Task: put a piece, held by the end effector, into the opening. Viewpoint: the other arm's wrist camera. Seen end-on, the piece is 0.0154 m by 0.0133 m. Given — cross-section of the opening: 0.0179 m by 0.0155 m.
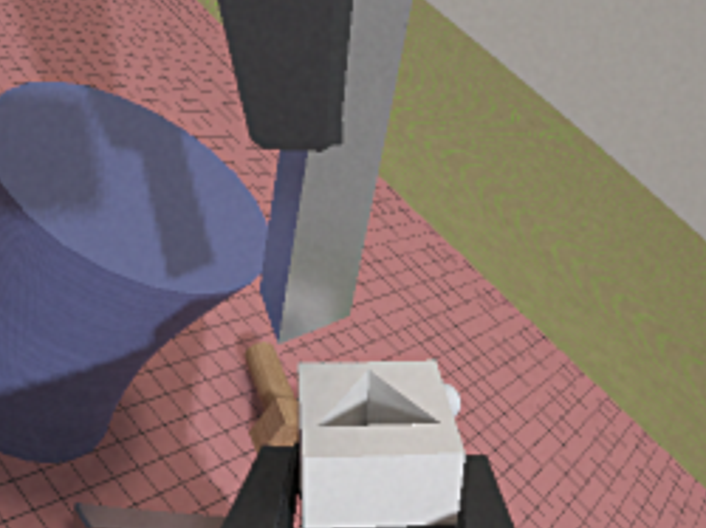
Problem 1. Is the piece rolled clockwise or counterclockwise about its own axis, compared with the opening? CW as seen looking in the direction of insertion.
Counterclockwise
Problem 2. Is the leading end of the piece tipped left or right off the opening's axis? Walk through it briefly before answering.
Leading end at x=295, y=321
20 mm back along its center line: x=313, y=207
If it were straight, that would be at x=295, y=202
The difference has a component of 18.7 px right
At about 6.8 px/mm, that's 18.7 / 6.8 = 2.8 mm
Its rear end leans asin(2.8 / 20) = 8° that way, so its leading end points left
So: Left
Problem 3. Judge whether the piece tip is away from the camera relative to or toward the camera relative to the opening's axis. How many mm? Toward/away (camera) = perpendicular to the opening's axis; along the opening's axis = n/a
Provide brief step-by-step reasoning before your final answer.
Leading end at x=295, y=321, opening at x=375, y=405
Gap along the axis ≈ 7.4 mm
Pushed straight in, it lands at x=295, y=361
Its miss has a component of 41.8 px away from the camera
Scale that way ≈ 3.46 px/mm
Offset = 41.8 / 3.46 = 12.1 mm
So: Away, 12.1 mm
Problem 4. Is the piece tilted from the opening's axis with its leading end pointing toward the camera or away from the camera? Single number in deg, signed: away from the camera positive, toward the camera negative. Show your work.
If it were straight, the piece would be seen about 61° from end-on
It's seen about 57° from end-on
Its rear end leans 61 - 57 = 4° toward the camera, so its leading end points away from the camera
So: 4
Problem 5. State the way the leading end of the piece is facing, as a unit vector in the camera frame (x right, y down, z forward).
[-0.18, 0.91, 0.37]
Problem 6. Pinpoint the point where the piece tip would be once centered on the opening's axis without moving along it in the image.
x=377, y=363
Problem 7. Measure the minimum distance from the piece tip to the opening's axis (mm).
17.4 mm
